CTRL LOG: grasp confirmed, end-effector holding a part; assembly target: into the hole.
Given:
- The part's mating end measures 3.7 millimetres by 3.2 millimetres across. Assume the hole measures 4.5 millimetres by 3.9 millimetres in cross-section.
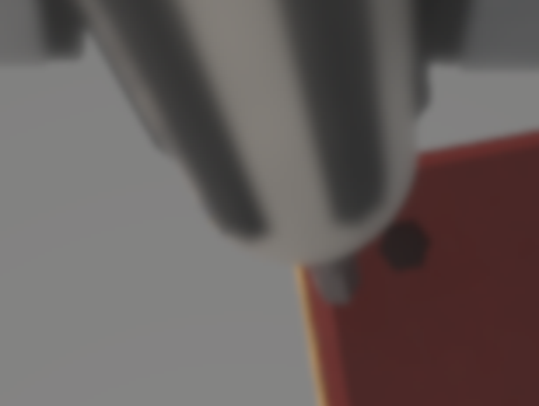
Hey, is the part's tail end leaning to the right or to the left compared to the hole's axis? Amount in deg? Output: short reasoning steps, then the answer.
Tip at (337, 282)
50 mm back along its center line: (274, 52)
If it were straight, that would be at (369, 116)
The difference has a component of 95.0 px to the left
At about 21.29 px/mm, that's 95.0 / 21.29 = 4.5 mm
Its tail end leans asin(4.5 / 50) = 5° that way, so its tip points to the right
So: 5° left
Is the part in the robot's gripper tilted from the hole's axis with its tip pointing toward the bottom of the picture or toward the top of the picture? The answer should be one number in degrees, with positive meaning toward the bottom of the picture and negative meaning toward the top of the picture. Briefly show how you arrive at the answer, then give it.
Tip at (337, 282)
50 mm back along its center line: (274, 52)
If it were straight, that would be at (369, 116)
The difference has a component of 66.0 px toward the top of the picture
At about 22.03 px/mm, that's 66.0 / 22.03 = 3.0 mm
Its tail end leans asin(3.0 / 50) = 3° that way, so its tip points toward the bottom of the picture
So: +3
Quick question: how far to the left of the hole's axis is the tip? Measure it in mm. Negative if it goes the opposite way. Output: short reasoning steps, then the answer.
Tip at (337, 282), hole at (404, 245)
Gap along the axis ≈ 4.0 mm
Pushed straight in, it lands at (336, 289)
Its miss has a component of 68.3 px to the left
Scale that way ≈ 12.48 px/mm
Offset = 68.3 / 12.48 = 5.5 mm
So: +5.5
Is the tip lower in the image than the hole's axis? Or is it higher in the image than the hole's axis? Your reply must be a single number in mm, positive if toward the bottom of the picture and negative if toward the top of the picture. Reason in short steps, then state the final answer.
Tip at (337, 282), hole at (404, 245)
Gap along the axis ≈ 4.0 mm
Pushed straight in, it lands at (336, 289)
Its miss has a component of 44.3 px toward the bottom of the picture
Scale that way ≈ 12.76 px/mm
Offset = 44.3 / 12.76 = 3.5 mm
So: +3.5
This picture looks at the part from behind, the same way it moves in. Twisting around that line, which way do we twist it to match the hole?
Counterclockwise.
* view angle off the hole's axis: 11°
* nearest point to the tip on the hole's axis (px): (408, 236)
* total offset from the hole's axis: 6.5 mm
